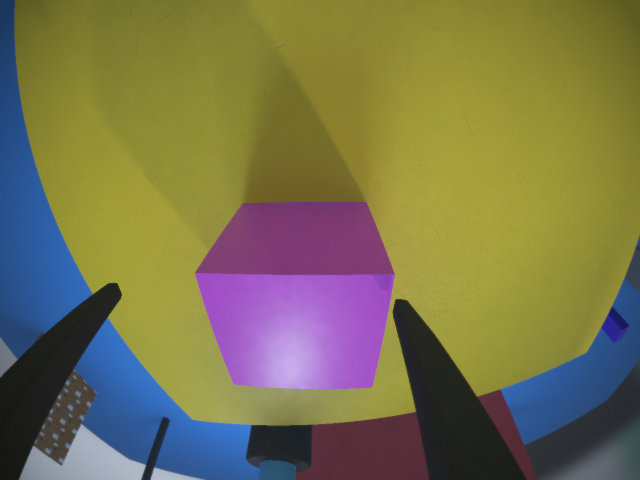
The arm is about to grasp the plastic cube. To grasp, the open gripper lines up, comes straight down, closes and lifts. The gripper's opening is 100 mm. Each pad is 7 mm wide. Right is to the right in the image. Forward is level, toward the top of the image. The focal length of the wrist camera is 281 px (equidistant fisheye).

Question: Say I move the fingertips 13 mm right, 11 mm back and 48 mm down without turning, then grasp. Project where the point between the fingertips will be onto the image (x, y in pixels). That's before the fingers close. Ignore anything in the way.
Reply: [293, 255]

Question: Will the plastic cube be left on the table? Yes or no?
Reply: No

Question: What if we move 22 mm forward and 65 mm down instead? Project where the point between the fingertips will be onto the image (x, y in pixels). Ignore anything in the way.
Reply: [268, 179]

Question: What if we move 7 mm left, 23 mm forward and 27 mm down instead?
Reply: [232, 203]

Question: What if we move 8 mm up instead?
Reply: [233, 319]

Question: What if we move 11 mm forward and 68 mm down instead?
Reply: [270, 198]
